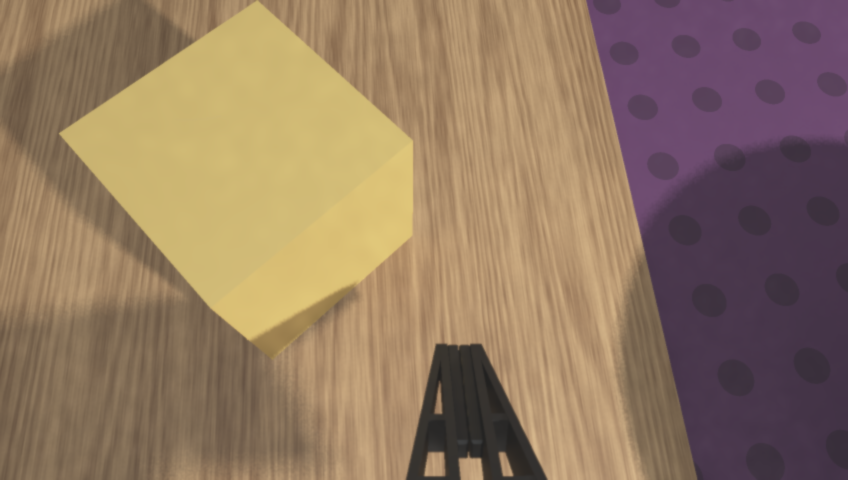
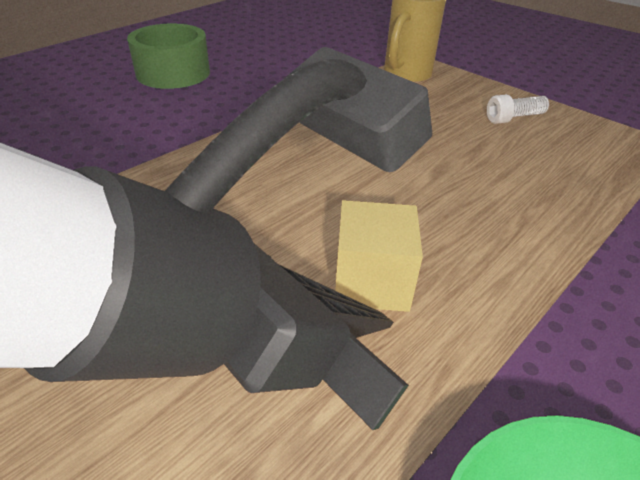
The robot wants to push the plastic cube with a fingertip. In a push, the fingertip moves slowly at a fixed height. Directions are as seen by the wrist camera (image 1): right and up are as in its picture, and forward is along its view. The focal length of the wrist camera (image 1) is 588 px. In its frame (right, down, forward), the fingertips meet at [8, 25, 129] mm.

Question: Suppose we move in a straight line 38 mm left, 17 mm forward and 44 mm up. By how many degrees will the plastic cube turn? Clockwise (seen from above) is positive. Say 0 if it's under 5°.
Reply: -20
